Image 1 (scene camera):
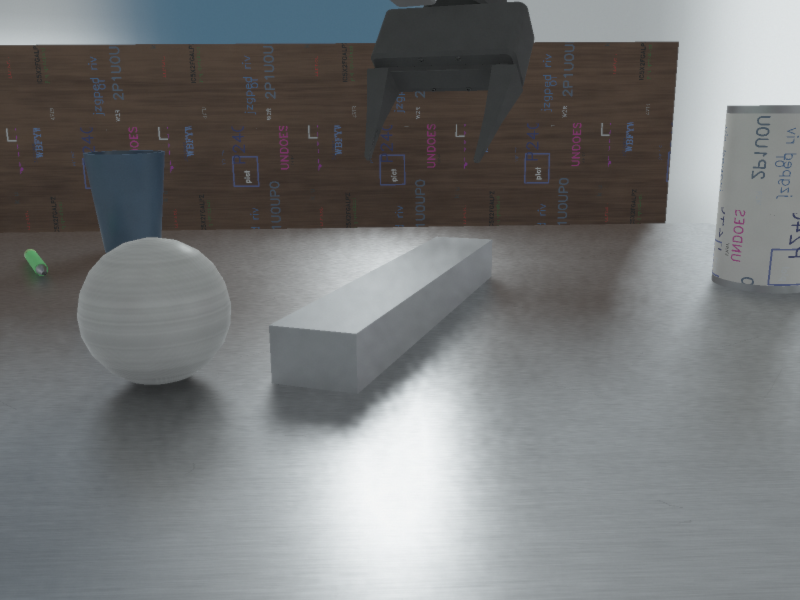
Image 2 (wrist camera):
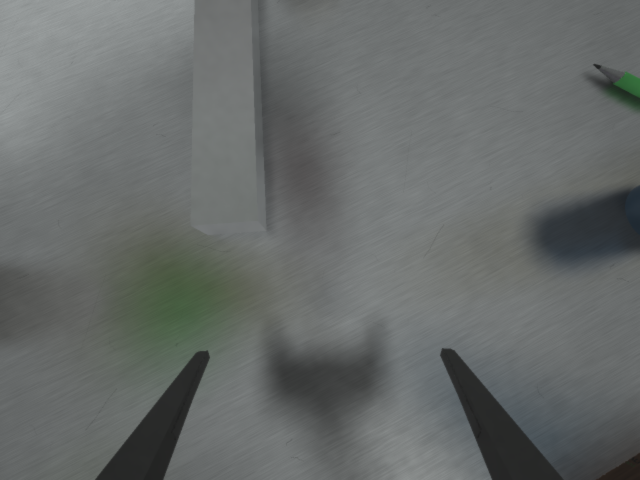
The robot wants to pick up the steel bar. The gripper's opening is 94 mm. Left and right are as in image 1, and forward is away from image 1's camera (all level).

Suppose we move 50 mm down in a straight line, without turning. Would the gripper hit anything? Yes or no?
No
